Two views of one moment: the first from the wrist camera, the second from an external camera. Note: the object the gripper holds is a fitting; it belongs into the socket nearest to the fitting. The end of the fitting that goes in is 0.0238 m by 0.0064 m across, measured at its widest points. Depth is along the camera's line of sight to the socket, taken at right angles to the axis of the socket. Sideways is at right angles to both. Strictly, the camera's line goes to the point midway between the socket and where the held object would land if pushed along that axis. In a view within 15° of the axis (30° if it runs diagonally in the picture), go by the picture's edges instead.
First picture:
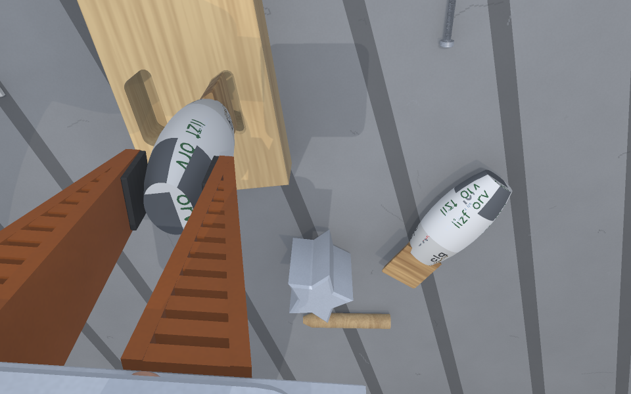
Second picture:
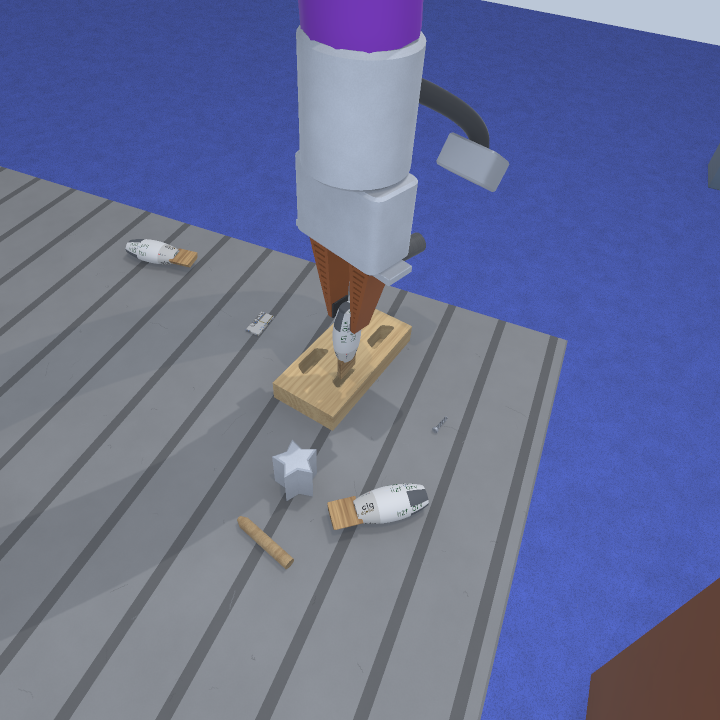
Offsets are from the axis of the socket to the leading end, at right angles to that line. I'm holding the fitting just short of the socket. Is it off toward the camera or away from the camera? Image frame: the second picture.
It's off away from the camera.

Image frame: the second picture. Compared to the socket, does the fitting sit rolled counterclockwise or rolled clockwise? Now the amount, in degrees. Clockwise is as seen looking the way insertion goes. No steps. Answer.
0°

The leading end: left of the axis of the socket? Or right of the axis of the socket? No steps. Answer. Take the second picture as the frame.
right

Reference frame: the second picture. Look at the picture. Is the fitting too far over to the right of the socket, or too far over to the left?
right

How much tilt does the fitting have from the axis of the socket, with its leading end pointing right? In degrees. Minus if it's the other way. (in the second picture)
0

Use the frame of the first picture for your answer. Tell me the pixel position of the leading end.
(223, 100)

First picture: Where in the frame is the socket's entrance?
(226, 104)

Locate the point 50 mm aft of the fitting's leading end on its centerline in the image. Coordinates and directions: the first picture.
(193, 160)

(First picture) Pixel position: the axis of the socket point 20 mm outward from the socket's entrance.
(217, 124)

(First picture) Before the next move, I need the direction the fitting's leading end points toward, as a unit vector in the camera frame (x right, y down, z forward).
[0.03, -0.56, 0.83]

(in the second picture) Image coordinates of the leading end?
(345, 370)

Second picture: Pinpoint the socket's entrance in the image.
(342, 375)

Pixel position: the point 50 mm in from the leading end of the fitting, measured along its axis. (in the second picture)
(347, 331)

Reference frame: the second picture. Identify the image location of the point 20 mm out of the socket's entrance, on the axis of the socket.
(343, 361)

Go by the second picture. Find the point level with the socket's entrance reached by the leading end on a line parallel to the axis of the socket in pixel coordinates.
(345, 373)

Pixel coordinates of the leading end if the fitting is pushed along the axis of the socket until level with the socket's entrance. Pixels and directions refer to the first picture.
(225, 96)

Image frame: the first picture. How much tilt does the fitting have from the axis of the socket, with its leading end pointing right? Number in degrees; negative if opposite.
0

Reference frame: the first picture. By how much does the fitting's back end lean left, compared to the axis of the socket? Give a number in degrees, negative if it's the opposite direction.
0
